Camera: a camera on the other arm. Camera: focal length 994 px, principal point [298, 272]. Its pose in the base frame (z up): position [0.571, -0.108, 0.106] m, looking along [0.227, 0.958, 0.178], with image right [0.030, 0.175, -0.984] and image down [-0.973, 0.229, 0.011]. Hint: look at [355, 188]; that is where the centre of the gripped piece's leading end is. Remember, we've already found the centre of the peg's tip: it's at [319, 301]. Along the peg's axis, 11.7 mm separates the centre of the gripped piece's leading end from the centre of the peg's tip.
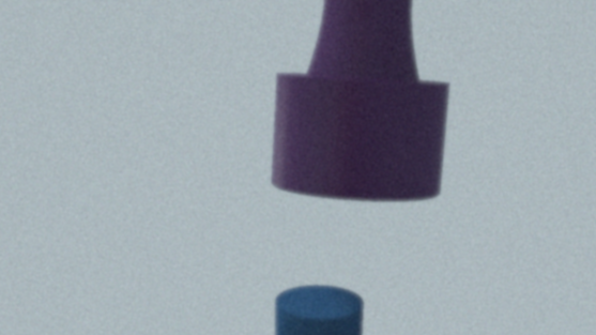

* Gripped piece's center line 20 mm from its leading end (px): [366, 20]
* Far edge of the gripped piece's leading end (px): [354, 178]
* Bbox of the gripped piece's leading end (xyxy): [271, 177, 439, 202]
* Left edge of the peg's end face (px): [275, 299]
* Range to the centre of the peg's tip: 11.8 cm
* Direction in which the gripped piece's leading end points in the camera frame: [-0.06, 0.97, 0.22]
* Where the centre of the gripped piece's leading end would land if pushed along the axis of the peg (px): [352, 278]
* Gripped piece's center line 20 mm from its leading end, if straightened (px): [361, 21]
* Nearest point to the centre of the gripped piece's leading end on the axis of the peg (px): [321, 206]

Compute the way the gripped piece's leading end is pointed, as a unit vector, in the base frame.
[-0.90, 0.42, 0.10]

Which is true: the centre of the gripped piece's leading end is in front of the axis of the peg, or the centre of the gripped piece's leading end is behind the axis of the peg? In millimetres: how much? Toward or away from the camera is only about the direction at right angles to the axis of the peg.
Behind, 8 mm

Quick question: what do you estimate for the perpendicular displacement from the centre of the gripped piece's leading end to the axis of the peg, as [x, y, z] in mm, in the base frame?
[-4.3, -7.0, 3.0]

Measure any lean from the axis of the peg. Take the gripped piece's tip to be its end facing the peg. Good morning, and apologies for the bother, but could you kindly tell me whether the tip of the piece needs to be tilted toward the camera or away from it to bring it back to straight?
Away

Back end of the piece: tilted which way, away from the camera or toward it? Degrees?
Away from the camera, 8°

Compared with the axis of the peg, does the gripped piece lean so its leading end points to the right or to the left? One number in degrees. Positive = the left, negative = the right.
+2

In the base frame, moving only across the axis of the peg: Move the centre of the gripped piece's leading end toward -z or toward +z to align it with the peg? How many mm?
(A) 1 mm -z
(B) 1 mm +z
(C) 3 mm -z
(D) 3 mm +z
D

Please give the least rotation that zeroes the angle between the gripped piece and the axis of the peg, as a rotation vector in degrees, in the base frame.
[-1, 0, -9]
